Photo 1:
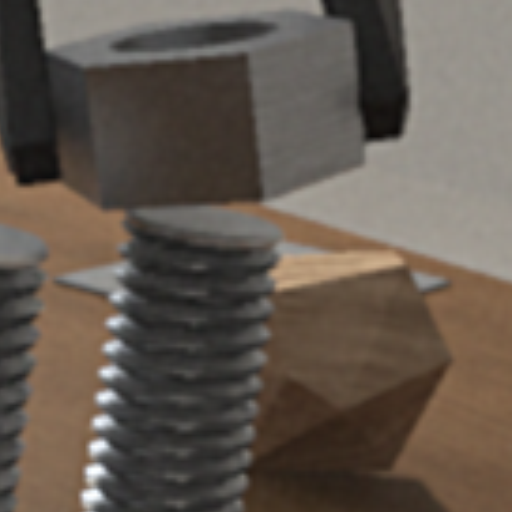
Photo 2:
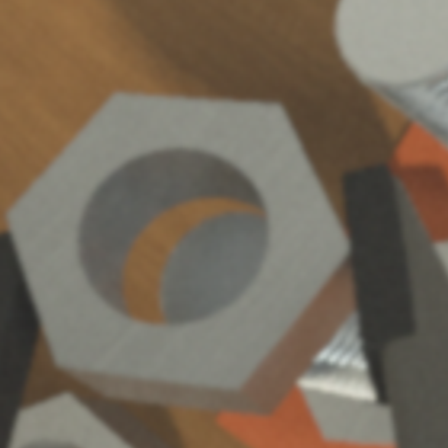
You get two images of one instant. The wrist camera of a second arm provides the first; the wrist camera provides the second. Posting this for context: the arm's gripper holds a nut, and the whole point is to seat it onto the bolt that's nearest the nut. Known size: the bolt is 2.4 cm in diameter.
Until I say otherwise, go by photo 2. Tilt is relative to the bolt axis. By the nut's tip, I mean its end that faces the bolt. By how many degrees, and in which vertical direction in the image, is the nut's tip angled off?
10° down
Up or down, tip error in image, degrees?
Down 10°
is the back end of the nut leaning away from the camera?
no
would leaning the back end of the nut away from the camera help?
yes
